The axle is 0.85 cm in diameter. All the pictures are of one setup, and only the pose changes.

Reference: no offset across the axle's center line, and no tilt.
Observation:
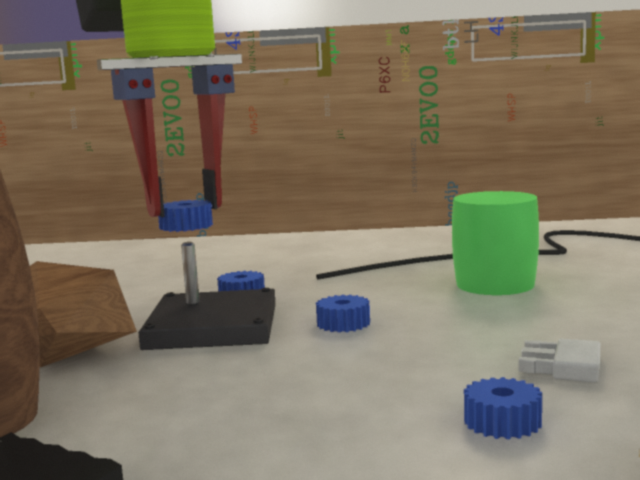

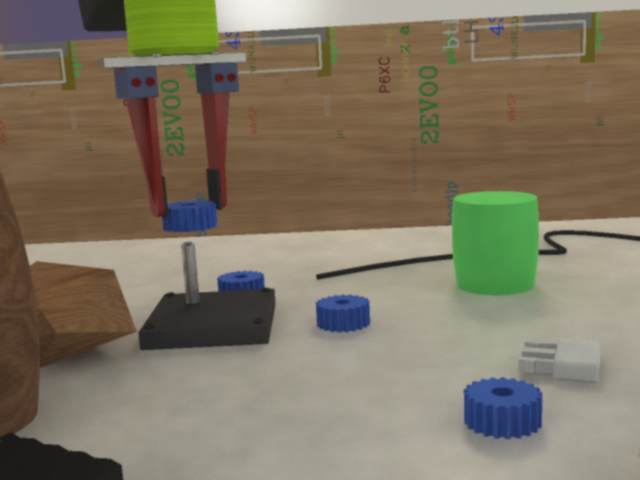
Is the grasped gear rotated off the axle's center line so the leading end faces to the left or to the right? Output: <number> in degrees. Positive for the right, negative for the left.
0
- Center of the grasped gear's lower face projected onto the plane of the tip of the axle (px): (192, 244)
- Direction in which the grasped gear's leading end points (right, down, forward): [0.05, 0.98, 0.21]

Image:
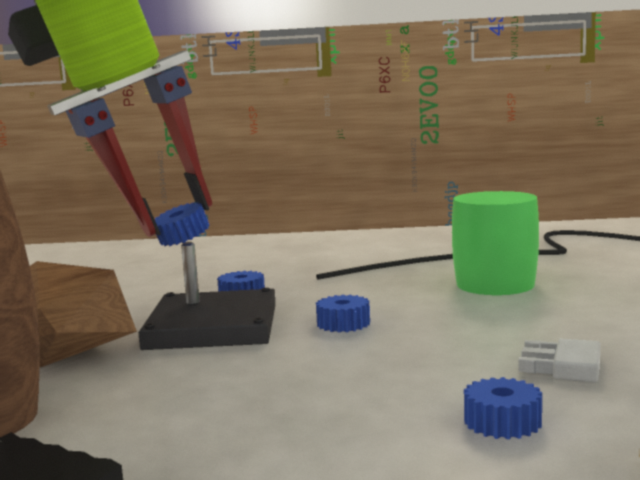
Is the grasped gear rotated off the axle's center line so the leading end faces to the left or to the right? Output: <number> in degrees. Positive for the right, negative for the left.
17
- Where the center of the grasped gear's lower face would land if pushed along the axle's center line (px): (185, 242)
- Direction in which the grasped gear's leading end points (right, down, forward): [0.31, 0.88, 0.36]

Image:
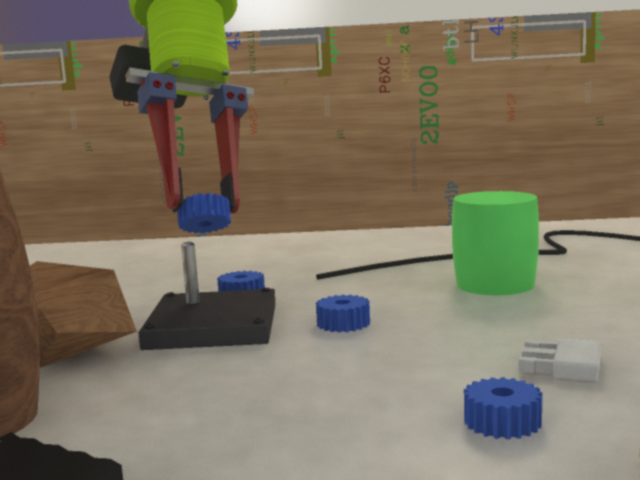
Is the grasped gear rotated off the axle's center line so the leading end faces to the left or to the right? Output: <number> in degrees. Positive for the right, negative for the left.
0
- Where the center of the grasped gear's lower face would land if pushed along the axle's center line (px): (206, 240)
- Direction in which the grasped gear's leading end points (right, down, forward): [0.14, 0.93, -0.33]

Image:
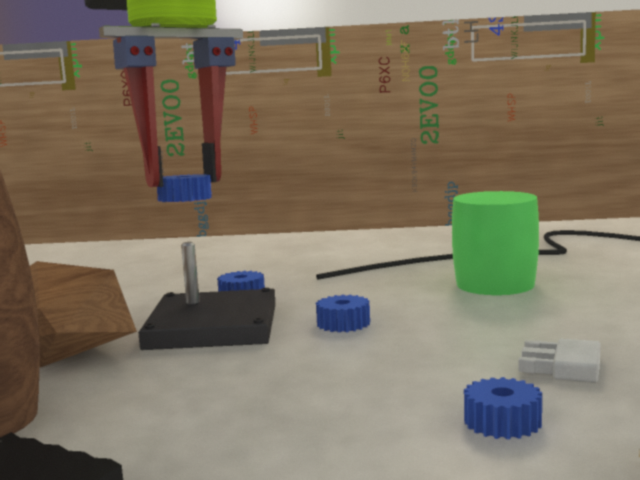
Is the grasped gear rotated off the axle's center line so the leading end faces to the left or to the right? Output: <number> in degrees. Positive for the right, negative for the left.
-1
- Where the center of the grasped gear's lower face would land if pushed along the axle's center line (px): (188, 242)
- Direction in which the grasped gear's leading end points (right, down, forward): [0.04, 0.99, 0.15]

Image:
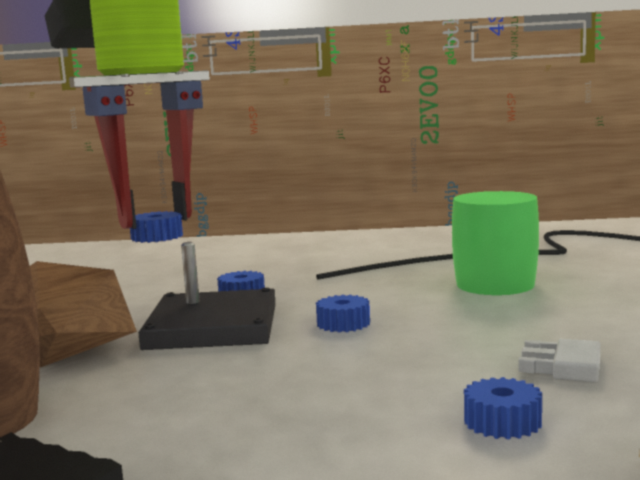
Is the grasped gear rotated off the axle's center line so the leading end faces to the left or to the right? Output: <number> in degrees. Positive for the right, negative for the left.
0
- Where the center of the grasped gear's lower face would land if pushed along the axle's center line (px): (157, 239)
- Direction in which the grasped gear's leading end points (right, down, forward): [0.05, 0.98, 0.21]

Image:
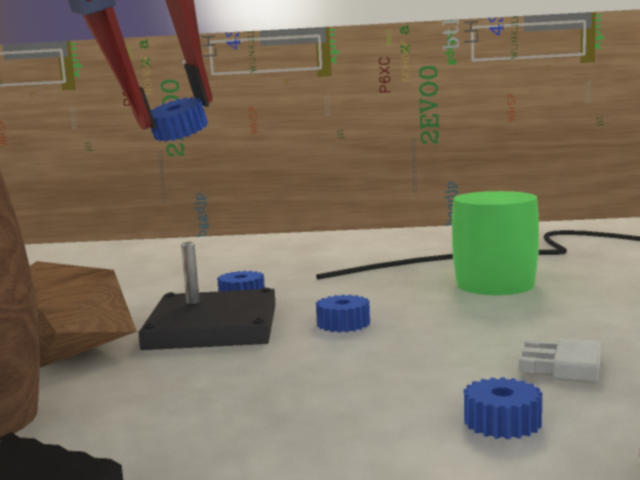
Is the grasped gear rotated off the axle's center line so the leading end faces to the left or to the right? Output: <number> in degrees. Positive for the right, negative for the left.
13
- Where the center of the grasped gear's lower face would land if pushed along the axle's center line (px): (191, 246)
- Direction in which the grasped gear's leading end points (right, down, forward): [0.22, 0.86, 0.46]

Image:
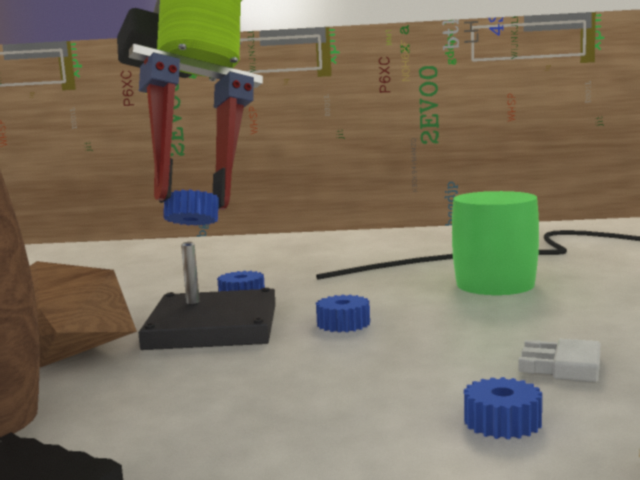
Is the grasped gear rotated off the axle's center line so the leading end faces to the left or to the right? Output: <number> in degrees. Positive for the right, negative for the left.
-7
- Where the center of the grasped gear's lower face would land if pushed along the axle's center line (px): (192, 244)
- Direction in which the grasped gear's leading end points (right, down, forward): [-0.01, 0.98, -0.22]
